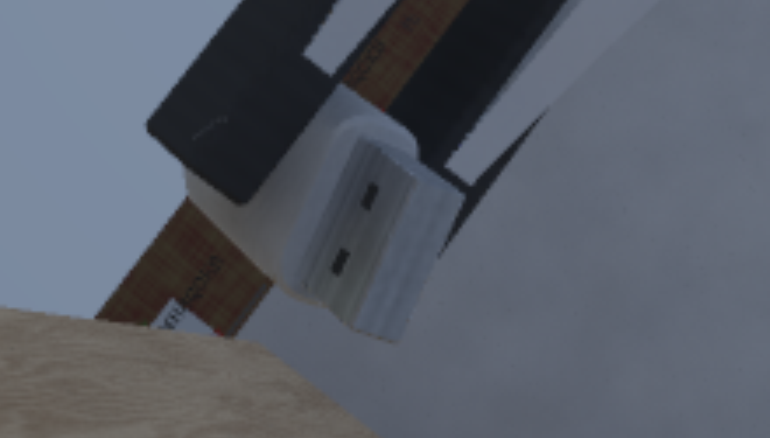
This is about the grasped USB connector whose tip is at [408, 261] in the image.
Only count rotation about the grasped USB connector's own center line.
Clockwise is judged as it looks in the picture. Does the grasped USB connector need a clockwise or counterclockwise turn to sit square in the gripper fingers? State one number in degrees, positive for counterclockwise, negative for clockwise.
-14
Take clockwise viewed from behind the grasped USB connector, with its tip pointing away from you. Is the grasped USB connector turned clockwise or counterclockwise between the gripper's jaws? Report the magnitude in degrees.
clockwise, 14°
